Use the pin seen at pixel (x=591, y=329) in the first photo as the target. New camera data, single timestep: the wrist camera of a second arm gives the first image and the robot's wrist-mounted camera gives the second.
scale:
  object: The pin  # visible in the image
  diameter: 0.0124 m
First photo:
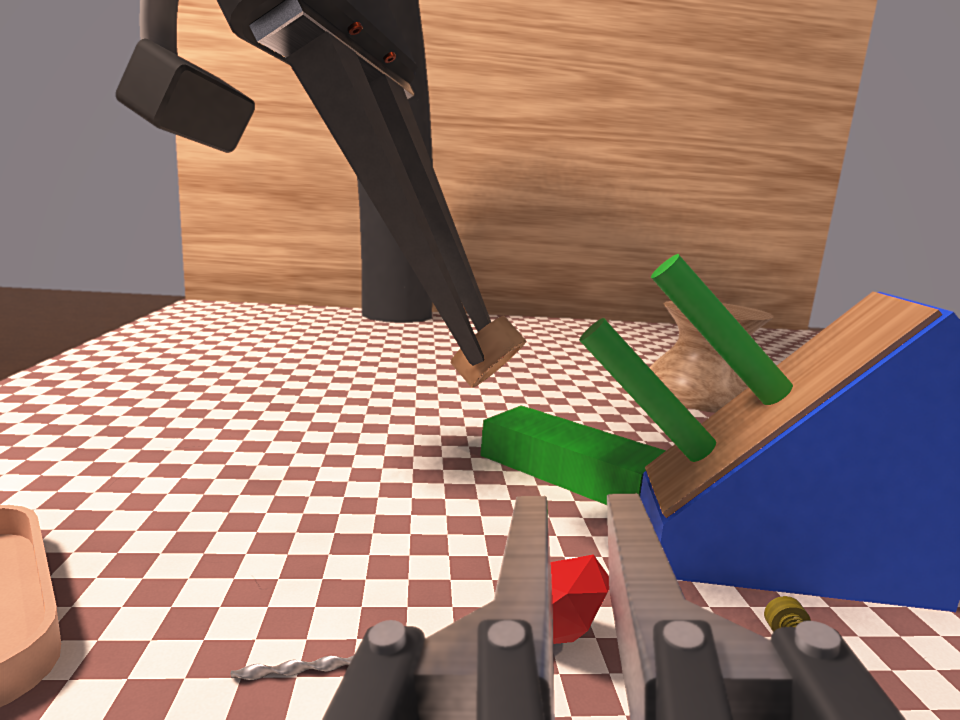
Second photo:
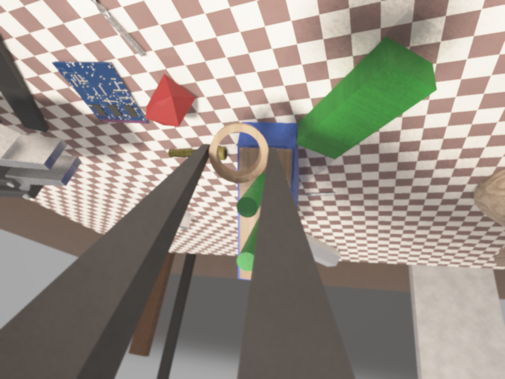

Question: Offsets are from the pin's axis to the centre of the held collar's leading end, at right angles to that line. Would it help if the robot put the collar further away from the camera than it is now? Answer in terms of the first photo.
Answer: No
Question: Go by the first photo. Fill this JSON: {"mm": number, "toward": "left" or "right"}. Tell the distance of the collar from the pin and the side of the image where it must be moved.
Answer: {"mm": 34, "toward": "right"}
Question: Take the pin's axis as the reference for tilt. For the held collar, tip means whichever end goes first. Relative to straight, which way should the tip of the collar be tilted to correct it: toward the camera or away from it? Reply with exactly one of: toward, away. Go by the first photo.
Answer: away
